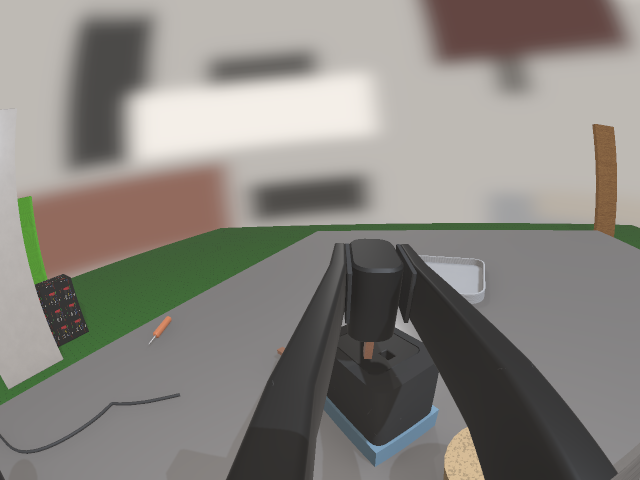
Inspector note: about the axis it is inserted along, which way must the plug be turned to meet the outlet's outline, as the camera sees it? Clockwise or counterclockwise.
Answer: counterclockwise

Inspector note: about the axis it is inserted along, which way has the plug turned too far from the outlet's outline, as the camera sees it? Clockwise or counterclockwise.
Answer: clockwise

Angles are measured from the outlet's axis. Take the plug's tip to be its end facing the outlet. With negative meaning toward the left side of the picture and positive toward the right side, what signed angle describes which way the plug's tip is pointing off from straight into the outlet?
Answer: -6°

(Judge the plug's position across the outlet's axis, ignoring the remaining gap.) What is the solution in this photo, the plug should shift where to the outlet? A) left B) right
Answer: B

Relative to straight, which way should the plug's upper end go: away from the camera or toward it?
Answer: Its upper end should go away from the camera.

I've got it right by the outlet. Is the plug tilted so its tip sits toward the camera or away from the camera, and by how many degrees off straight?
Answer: Tip away from the camera, 6°
